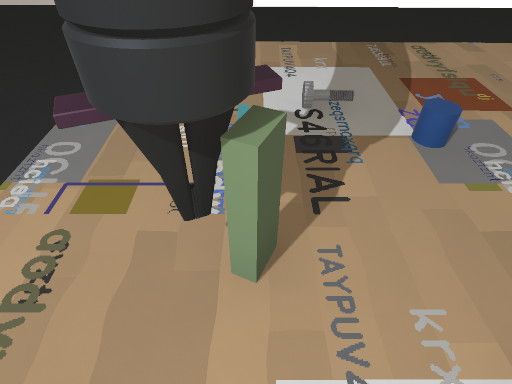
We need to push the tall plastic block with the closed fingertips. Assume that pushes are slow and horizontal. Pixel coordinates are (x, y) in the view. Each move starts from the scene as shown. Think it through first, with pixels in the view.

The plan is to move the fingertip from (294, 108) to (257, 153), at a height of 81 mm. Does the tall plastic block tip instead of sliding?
Center of mass: (255, 204)
The push is 81 mm up, and the edge of the base is 16 mm past the center of mass.
Tipping takes table friction over about 0.2, and most tables have more.
Answer: Yes

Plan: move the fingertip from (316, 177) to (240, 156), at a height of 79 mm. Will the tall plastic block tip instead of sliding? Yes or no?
Center of mass: (255, 204)
The push is 79 mm up, and the edge of the base is 9 mm past the center of mass.
Tipping takes table friction over about 0.1, and most tables have more.
Answer: Yes
